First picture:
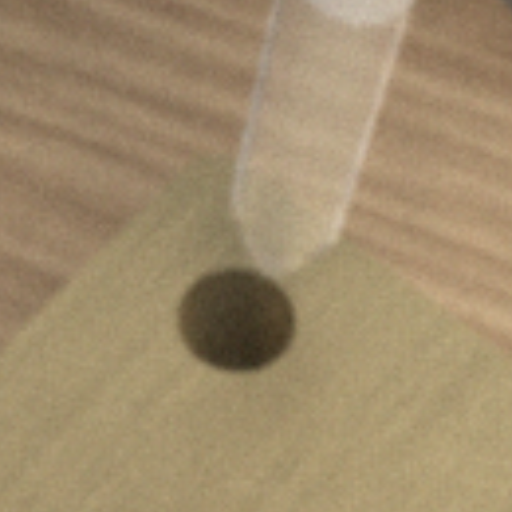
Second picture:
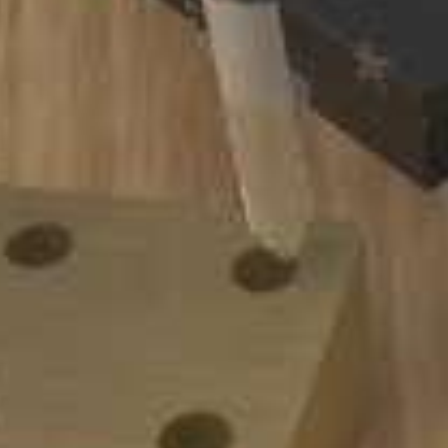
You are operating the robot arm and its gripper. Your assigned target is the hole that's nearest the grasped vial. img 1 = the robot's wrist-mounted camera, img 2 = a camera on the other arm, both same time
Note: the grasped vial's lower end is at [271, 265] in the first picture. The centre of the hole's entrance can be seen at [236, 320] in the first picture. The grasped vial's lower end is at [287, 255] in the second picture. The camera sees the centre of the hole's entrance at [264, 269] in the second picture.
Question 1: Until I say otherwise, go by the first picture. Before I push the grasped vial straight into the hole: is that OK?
Not yet. Swing the grasped vial's top 8° to the left and 6° further from the camera, pivoting on its leading end. Move the grasped vial 2.9 mm to the left and 2.5 mm nearer to the camera. Then slide it straight in.
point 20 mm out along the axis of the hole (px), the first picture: [231, 140]
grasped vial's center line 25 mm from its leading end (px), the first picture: [327, 57]
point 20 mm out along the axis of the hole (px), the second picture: [250, 153]
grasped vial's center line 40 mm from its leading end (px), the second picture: [247, 44]
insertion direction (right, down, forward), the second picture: [0.01, 0.76, 0.64]
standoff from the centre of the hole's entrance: 3.6 mm
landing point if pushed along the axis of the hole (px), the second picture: [289, 275]
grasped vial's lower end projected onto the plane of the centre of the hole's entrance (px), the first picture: [271, 294]
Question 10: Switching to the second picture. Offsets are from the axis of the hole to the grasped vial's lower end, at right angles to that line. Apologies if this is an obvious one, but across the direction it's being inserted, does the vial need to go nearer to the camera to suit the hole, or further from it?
further
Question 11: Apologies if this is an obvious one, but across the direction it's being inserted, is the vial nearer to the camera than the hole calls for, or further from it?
nearer
